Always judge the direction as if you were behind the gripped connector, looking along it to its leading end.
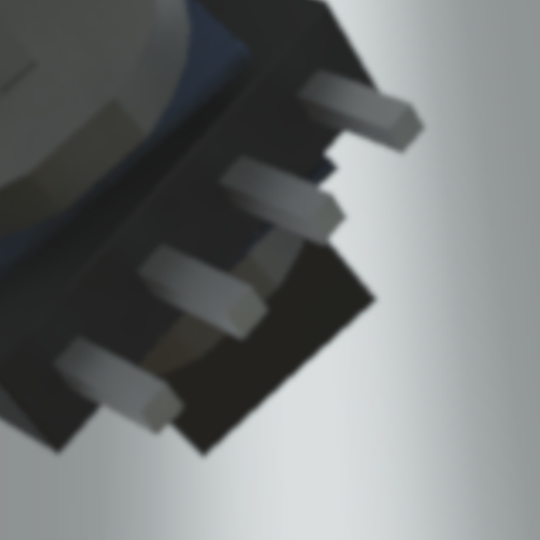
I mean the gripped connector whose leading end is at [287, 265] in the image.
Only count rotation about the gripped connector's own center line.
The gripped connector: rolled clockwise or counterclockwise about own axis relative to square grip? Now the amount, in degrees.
Counterclockwise, 5°
